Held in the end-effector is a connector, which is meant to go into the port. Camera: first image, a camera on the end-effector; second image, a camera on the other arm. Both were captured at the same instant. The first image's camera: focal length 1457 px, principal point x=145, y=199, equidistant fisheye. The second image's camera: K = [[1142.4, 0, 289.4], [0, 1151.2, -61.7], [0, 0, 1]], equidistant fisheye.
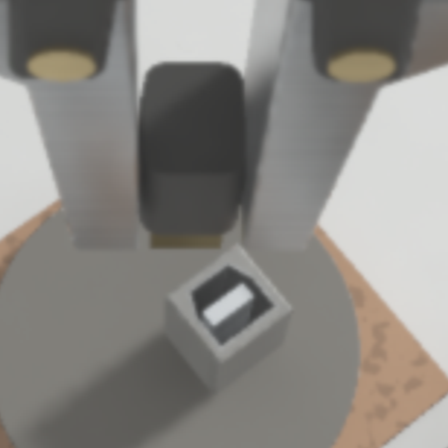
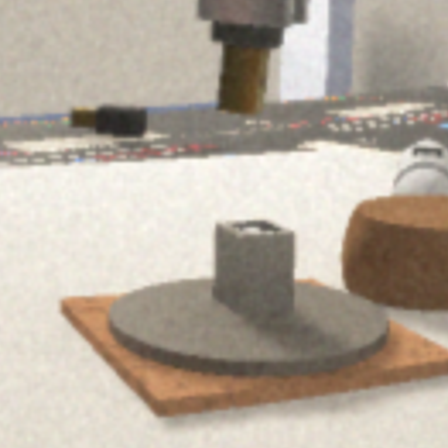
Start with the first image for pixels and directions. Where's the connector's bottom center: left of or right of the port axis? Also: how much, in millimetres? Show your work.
Bottom at x=184, y=217, port at x=228, y=302
Gap along the axis ≈ 22.1 mm
Pushed straight in, it lands at x=181, y=284
Its miss has a component of 48.4 px left
Scale that way ≈ 7.9 px/mm
Offset = 48.4 / 7.9 = 6.1 mm
Answer: left, 6.1 mm
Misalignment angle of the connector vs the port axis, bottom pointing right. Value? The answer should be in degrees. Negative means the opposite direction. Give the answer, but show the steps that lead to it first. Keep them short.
Bottom at x=184, y=217
20 mm back along its center line: x=190, y=154
If it were straight, that would be at x=188, y=141
The difference has a component of 3.7 px right
At about 10.0 px/mm, that's 3.7 / 10.0 = 0.4 mm
Its rear end leans asin(0.4 / 20) = 1° that way, so its bottom points left
Answer: -1
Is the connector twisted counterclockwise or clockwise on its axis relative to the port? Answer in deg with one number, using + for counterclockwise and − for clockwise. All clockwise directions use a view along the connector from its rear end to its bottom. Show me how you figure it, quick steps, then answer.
Across its bottom, its midline runs from x=149, y=217 to x=220, y=217
Matched to the port, that would run from x=156, y=238 to x=212, y=197
So it's rolled about 37° clockwise
Answer: -37
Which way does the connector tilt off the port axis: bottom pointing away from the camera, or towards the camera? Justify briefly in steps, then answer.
If it were straight, the connector would be seen about 22° from end-on
It's seen about 18° from end-on
Its rear end leans 22 - 18 = 4° towards the camera, so its bottom points away from the camera
Answer: away
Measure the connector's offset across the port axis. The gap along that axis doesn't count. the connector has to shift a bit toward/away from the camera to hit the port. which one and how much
toward, 1.8 mm
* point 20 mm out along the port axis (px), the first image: x=236, y=244
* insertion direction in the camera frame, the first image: [0.01, 0.39, 0.92]
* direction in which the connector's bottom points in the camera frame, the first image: [0.00, 0.33, 0.94]
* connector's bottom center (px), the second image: x=239, y=111
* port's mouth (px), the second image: x=255, y=226
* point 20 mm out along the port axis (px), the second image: x=258, y=120
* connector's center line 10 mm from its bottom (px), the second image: x=245, y=56
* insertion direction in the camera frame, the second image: [-0.04, 1.00, -0.02]
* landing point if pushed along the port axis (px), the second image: x=235, y=232
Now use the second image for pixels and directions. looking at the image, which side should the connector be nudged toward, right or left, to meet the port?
right
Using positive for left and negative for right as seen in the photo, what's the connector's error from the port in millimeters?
+3.6 mm
